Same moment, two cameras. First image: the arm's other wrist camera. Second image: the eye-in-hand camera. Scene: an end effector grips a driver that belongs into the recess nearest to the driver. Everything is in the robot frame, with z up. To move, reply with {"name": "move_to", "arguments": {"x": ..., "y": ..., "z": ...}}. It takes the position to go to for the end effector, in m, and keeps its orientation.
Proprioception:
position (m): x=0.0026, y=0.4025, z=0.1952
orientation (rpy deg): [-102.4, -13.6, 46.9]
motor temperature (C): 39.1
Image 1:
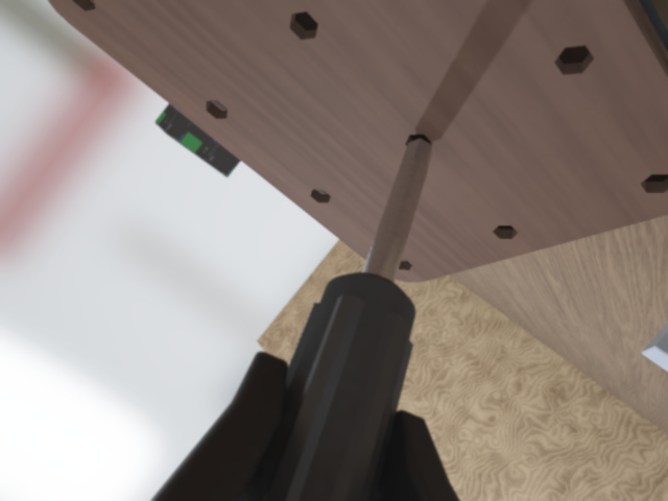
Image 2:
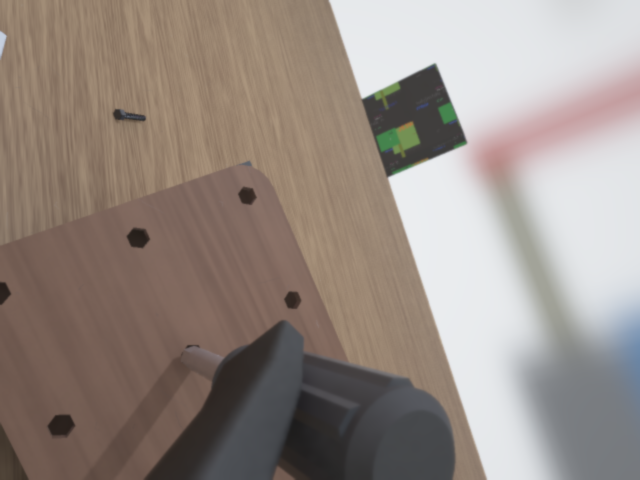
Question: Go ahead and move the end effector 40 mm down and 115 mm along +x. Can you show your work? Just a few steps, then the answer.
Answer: Now at x=0.0026, y=0.4025, z=0.1952
Move by x=0.1150, y=0.0000, z=-0.0400
x: 0.0026 + 0.1150 = 0.1176
y: 0.4025 + 0.0000 = 0.4025
z: 0.1952 - 0.0400 = 0.1552
So: {"name": "move_to", "arguments": {"x": 0.1176, "y": 0.4025, "z": 0.1552}}

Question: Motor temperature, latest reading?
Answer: 39.1 C
